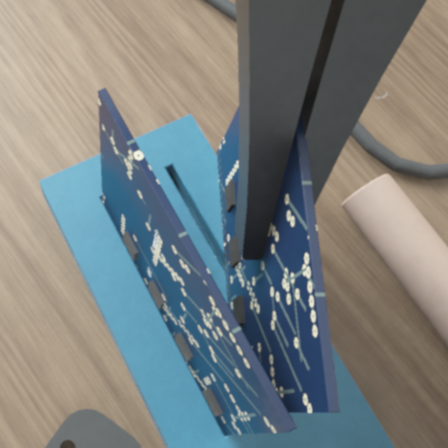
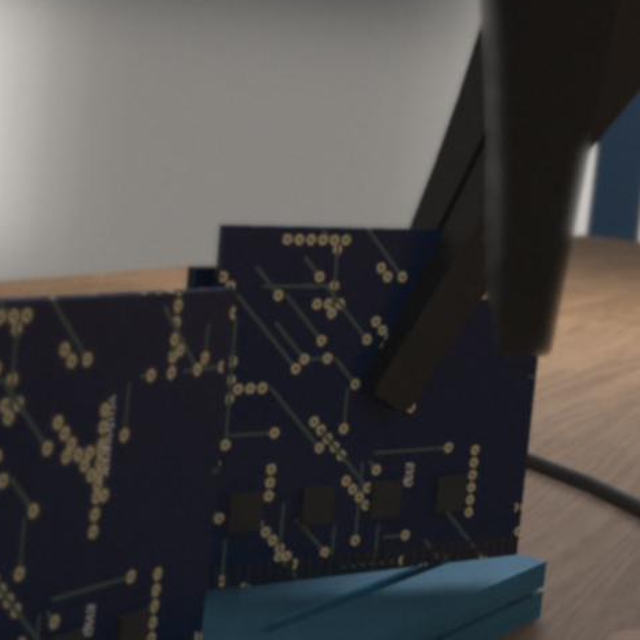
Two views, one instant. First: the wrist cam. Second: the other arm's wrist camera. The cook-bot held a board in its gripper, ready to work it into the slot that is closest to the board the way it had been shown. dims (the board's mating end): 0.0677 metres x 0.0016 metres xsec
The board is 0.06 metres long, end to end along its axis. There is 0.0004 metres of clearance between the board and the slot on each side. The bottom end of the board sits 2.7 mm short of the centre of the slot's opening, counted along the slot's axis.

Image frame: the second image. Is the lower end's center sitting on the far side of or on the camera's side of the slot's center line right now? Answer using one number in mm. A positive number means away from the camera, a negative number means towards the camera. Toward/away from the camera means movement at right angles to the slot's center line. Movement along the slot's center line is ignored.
0.5
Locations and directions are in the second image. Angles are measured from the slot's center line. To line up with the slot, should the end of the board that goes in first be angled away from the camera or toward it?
toward
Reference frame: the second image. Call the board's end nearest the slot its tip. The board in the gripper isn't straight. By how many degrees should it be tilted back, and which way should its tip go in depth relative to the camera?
3°, tip toward the camera
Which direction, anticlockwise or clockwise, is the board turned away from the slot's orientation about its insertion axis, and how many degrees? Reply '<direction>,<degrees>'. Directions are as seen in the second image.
clockwise,25
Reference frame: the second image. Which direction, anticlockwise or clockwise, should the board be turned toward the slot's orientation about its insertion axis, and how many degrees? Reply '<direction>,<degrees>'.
anticlockwise,25
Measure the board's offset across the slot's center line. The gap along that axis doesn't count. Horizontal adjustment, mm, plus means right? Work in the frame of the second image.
1.3 mm
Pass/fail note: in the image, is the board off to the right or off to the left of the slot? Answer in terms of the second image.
Off to the left
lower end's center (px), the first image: (228, 273)
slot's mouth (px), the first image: (230, 273)
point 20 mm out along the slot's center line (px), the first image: (247, 250)
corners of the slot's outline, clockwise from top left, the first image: (166, 169), (173, 166), (304, 391), (296, 395)
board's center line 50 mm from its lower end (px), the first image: (289, 211)
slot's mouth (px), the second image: (369, 588)
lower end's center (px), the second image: (363, 571)
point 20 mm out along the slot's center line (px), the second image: (381, 475)
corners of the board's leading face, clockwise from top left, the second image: (196, 589), (505, 553), (511, 555), (201, 592)
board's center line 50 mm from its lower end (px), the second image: (390, 286)
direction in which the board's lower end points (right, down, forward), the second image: [-0.08, 0.99, 0.12]
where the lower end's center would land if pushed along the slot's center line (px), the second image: (361, 587)
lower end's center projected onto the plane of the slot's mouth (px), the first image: (226, 276)
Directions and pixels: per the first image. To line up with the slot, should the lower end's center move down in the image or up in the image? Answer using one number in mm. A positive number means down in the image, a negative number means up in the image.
-0.8
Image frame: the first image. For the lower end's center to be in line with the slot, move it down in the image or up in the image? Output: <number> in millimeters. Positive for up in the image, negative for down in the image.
0.8
